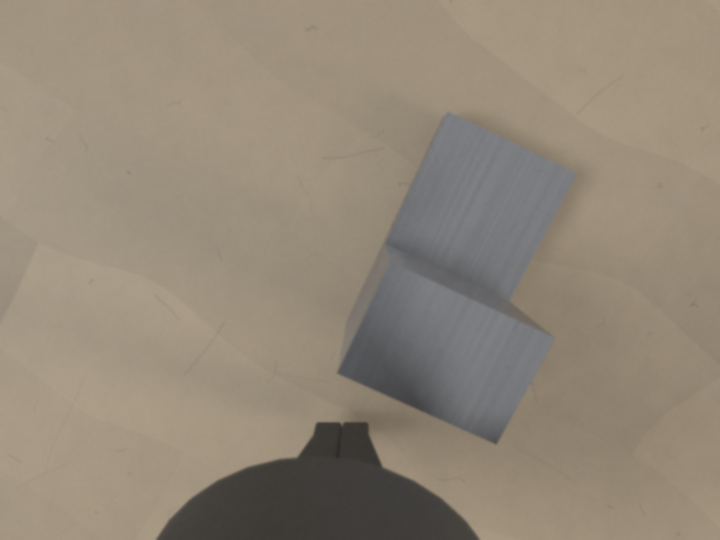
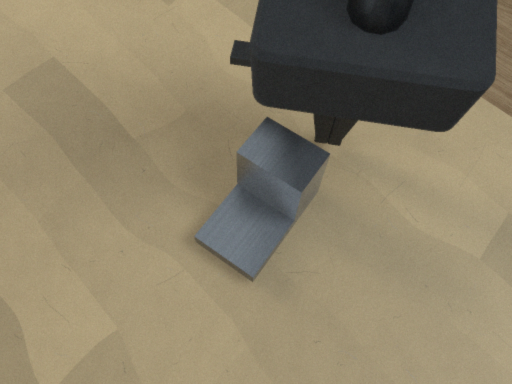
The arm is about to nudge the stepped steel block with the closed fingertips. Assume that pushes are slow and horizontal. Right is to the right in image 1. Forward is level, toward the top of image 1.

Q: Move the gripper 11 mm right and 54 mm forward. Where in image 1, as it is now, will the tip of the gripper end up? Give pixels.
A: (378, 271)

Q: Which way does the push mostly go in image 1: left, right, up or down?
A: up

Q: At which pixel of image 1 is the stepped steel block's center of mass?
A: (443, 297)

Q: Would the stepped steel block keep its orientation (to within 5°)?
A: No
